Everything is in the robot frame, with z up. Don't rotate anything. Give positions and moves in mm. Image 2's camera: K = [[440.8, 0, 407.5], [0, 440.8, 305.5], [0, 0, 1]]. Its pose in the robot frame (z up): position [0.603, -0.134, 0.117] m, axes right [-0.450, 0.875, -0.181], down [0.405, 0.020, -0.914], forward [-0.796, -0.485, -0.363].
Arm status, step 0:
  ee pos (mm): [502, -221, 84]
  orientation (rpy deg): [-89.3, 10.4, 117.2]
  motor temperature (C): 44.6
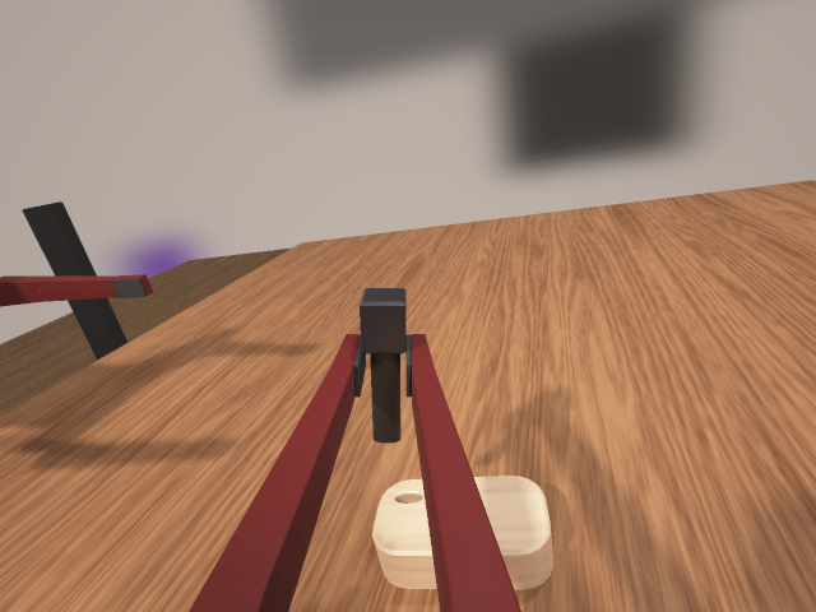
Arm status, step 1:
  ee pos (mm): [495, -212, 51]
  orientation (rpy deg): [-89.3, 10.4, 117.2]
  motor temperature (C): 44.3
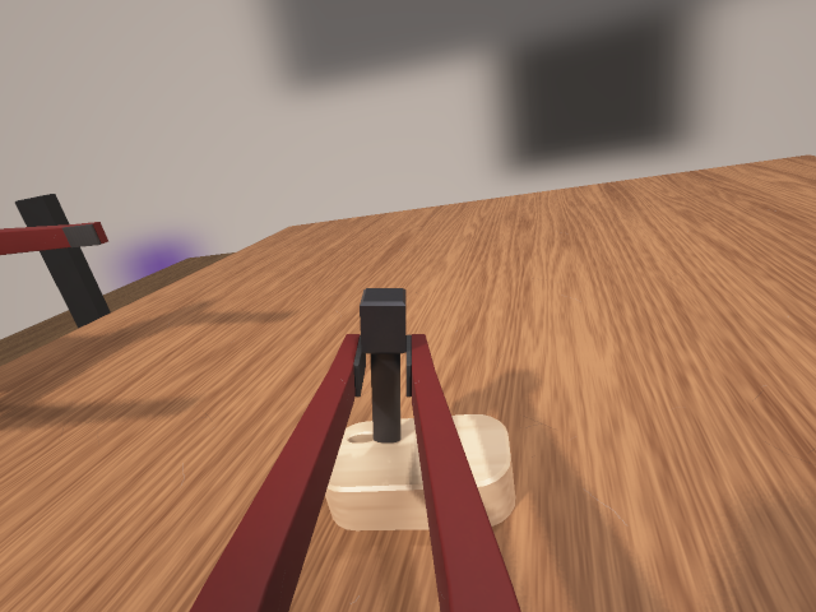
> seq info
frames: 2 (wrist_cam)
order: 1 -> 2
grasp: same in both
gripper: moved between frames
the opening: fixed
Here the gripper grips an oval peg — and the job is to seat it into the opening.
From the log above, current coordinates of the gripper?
[495, -212, 51]

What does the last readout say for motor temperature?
44.3 C

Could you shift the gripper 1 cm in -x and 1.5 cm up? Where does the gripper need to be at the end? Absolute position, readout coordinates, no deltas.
[485, -212, 66]

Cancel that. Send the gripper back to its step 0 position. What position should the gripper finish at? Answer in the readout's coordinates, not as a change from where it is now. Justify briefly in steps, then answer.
Now at [495, -212, 51]
Move by [7, -9, 33]
x: 495 + 7 = 502
y: -212 - 9 = -221
z: 51 + 33 = 84
Answer: [502, -221, 84]
